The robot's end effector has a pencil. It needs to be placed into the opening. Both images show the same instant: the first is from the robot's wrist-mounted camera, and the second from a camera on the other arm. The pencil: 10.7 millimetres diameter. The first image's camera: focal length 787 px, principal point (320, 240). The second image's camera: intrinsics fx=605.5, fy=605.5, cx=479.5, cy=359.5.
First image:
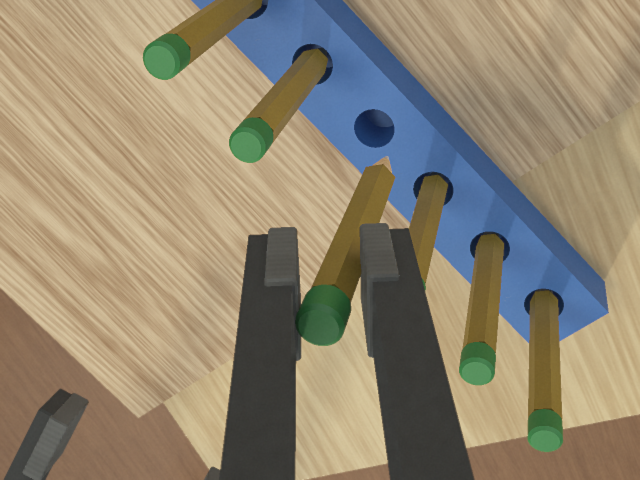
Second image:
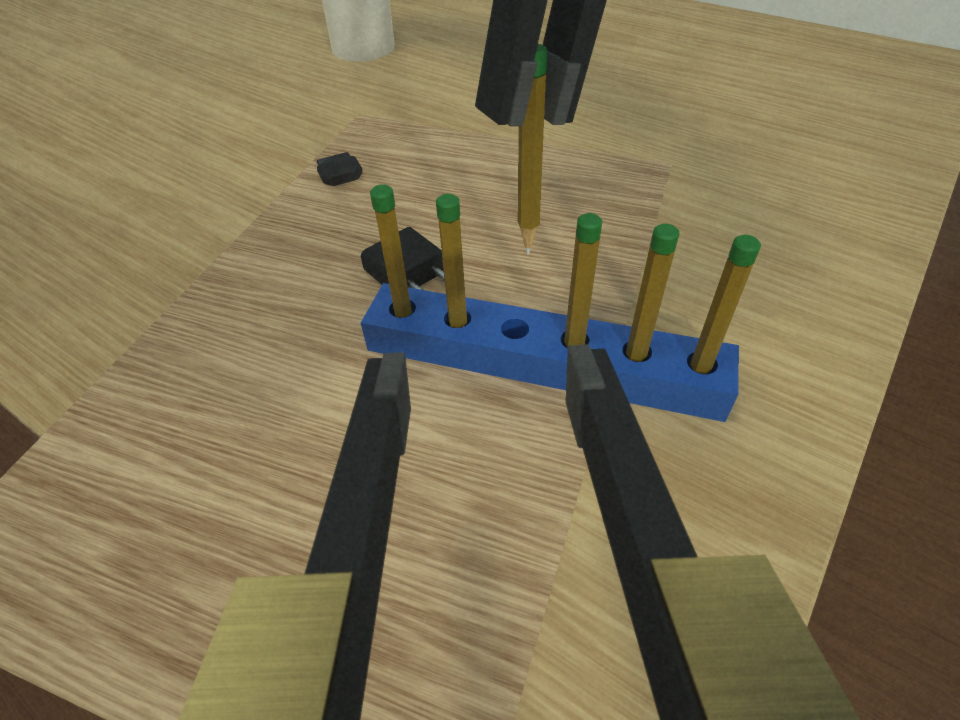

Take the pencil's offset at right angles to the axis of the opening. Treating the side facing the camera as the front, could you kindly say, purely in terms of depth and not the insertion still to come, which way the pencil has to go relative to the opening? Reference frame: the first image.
Toward the back
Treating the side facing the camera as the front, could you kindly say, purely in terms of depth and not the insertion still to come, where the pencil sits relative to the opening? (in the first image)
In front of it
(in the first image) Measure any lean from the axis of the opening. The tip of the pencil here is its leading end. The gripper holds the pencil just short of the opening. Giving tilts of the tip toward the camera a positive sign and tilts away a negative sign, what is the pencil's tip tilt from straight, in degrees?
-2°
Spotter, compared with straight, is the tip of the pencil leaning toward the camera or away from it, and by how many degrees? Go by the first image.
Away from the camera, 2°
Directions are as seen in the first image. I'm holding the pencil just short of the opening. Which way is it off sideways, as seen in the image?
Right.
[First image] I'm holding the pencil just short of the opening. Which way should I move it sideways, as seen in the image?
Left.
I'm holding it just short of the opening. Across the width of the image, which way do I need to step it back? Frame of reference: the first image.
To the left.
